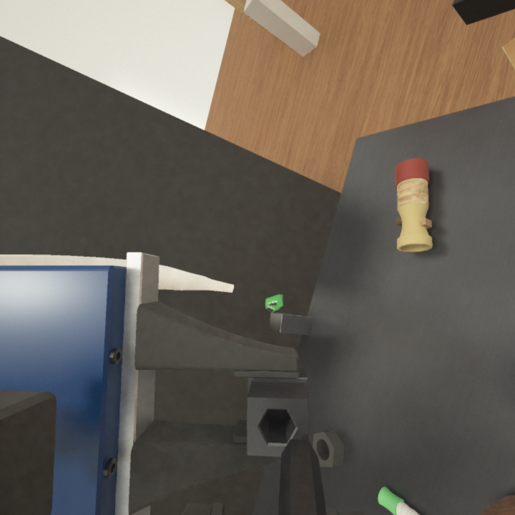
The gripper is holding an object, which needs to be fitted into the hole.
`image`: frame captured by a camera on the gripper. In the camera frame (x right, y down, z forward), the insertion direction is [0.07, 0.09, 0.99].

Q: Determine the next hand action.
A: Tilt the object's rear end 3° right and 4° closer to the camera, pivoting on its leading end. Move the object 5.5 mm left and 5.6 mm closer to the camera. Then guide it straight in.
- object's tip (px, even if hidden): (299, 454)
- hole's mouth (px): (277, 427)
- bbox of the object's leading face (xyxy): [284, 440, 314, 468]
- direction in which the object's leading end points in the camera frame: [0.12, 0.02, 0.99]
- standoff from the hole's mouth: 3.1 mm
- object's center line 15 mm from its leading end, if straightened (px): (305, 498)
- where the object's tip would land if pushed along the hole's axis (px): (298, 447)
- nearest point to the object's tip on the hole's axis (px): (277, 433)
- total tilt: 5°
